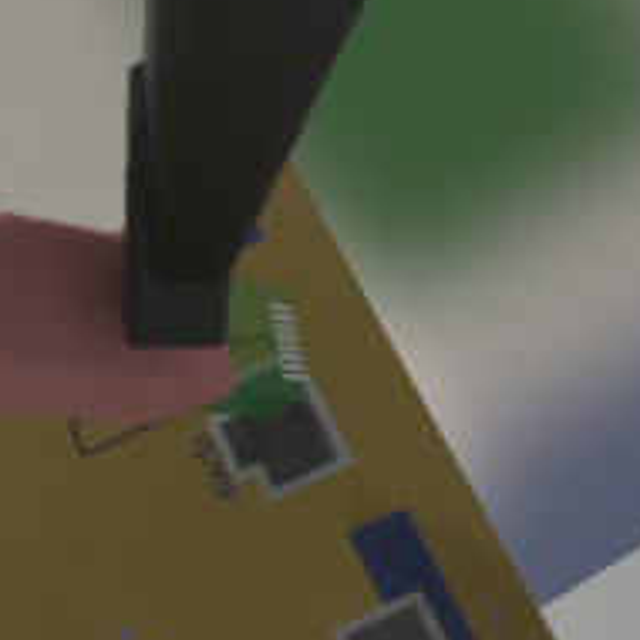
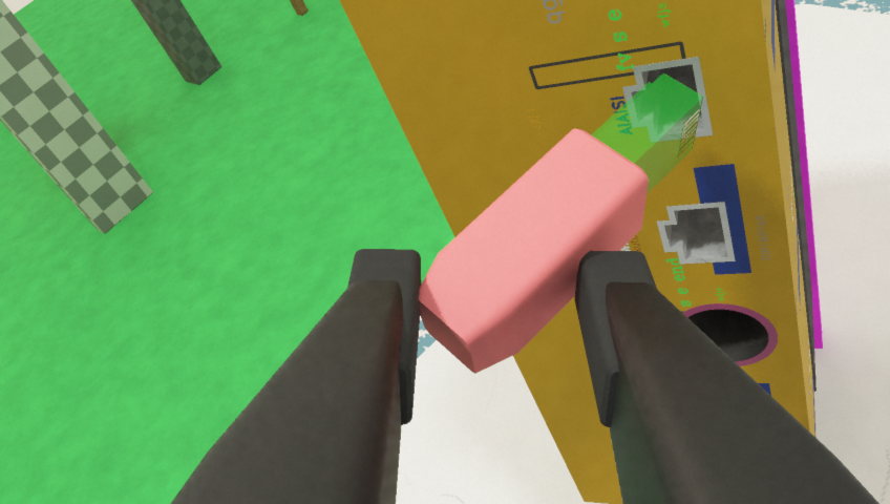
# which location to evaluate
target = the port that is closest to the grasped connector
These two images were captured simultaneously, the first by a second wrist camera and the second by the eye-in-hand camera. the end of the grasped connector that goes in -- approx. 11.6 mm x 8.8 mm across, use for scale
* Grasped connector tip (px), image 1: (274, 353)
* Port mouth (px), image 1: (282, 423)
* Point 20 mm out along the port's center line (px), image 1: (253, 339)
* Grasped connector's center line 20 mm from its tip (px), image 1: (139, 334)
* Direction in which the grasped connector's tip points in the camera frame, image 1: [0.69, 0.12, 0.72]
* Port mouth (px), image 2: (673, 101)
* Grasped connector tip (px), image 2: (679, 111)
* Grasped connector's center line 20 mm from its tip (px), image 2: (585, 201)
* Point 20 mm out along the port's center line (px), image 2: (662, 191)
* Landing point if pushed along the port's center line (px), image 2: (683, 79)
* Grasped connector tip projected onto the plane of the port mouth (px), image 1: (284, 384)

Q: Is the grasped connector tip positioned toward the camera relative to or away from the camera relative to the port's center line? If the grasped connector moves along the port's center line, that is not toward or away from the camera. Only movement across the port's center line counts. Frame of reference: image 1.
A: Away

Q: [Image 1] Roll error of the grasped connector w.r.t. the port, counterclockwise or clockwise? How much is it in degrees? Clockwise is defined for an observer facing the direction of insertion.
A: 20° clockwise

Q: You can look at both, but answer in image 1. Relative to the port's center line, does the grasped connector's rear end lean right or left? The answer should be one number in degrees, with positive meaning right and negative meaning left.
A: -34

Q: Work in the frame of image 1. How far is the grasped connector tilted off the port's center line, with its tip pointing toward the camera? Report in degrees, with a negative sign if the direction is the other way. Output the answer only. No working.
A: -7

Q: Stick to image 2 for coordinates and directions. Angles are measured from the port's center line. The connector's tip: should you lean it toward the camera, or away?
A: away
